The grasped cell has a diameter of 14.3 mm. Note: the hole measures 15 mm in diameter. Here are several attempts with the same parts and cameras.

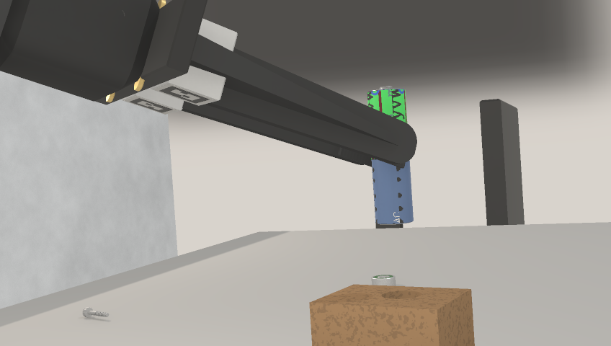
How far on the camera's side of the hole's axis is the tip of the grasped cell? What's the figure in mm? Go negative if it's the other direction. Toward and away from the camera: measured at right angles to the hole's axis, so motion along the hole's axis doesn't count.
-4.1
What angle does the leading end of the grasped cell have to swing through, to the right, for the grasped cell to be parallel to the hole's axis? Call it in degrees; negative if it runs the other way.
0
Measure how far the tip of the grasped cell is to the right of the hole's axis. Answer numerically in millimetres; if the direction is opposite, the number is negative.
-0.9
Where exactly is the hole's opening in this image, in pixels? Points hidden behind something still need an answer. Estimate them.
(401, 294)
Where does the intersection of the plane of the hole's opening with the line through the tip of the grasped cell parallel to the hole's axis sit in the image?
(399, 292)
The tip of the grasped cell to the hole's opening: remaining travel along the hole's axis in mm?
26.6 mm

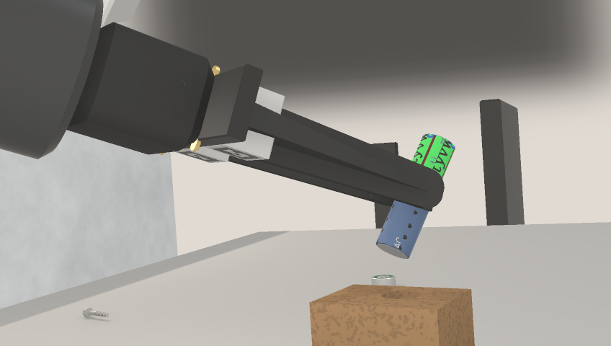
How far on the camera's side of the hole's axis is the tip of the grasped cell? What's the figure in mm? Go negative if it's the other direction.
-15.0
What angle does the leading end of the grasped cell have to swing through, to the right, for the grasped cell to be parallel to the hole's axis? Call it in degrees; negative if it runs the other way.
26
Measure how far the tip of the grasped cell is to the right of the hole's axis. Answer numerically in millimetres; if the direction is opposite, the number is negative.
-2.5
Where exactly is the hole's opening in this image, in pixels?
(401, 294)
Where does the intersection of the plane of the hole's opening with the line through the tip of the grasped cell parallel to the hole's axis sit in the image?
(394, 287)
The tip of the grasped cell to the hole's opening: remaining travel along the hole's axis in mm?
14.3 mm

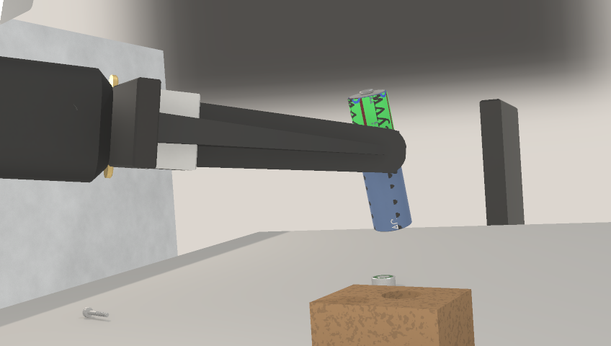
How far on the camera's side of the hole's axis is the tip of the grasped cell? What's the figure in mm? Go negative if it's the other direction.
1.2
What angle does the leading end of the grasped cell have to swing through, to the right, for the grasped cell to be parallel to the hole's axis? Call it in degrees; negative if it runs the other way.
-7
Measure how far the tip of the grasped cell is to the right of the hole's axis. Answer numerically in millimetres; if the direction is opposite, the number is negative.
-1.5
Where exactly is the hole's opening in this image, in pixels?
(401, 294)
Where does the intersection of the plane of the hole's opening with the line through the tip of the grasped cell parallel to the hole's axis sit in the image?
(397, 295)
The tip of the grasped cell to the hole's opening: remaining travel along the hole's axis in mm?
26.1 mm
